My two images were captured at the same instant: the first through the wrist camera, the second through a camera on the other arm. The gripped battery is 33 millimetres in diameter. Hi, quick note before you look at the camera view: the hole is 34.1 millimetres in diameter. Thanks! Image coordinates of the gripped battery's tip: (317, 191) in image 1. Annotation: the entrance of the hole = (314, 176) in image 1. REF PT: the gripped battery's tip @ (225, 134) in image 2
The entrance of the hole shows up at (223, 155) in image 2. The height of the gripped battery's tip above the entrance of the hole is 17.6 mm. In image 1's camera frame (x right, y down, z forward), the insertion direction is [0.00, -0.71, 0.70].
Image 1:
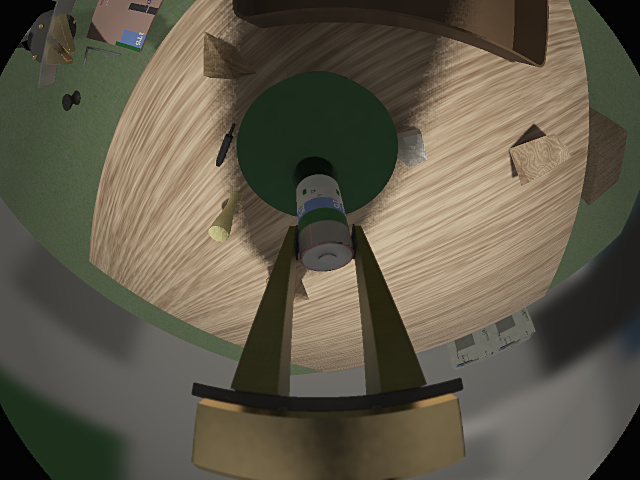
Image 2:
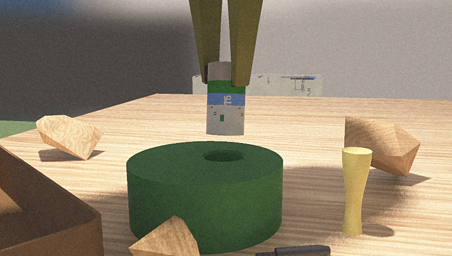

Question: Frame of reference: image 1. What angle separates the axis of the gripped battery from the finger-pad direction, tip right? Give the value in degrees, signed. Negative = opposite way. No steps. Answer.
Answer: -6

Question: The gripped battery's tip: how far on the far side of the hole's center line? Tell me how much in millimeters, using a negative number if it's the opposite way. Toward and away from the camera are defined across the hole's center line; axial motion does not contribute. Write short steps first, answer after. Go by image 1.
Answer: Image 1: tip at (317, 191), hole at (314, 176)
Image 2: tip at (225, 134), hole at (223, 155)
Let g be the gap along the axis, d the offset away from image 1's camera, and s the offset to the right in image 1
s ≈ 2.9 mm
In image 1 it looks 11.6 mm out along the axis: 0.48 g + 0.87 d - 0.01 s = 11.6
In image 2 it looks 18.1 mm out along the axis: 0.96 g + 0.17 d + 0.21 s = 18.1
Solving: g = 17.6 mm, d = 3.7 mm
So: 3.7

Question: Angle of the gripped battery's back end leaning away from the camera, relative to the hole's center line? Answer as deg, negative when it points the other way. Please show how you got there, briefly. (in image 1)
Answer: If it were straight, the gripped battery would be seen about 33° from end-on
It's seen about 41° from end-on
Its back end leans 41 - 33 = 8° away from the camera, so its tip points toward the camera
So: 8

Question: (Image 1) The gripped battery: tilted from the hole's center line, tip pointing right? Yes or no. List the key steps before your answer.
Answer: Tip at (317, 191)
50 mm back along its center line: (325, 243)
If it were straight, that would be at (317, 236)
The difference has a component of 8.3 px right
At about 1.63 px/mm, that's 8.3 / 1.63 = 5.1 mm
Its back end leans asin(5.1 / 50) = 6° that way, so its tip points left
So: No

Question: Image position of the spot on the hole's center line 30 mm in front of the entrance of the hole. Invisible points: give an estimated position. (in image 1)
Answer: (313, 196)

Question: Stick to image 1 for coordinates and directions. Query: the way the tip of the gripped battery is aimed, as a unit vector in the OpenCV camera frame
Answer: [-0.10, -0.79, 0.60]

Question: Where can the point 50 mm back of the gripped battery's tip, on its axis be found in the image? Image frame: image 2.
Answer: (226, 76)

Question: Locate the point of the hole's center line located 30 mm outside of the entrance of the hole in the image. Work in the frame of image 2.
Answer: (223, 121)

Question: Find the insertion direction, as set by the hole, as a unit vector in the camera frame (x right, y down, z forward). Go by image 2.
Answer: [0.00, 0.98, 0.20]

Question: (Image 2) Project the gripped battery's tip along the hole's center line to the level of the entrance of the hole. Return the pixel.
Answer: (225, 154)

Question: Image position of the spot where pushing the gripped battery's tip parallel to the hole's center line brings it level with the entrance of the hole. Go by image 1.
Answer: (317, 180)
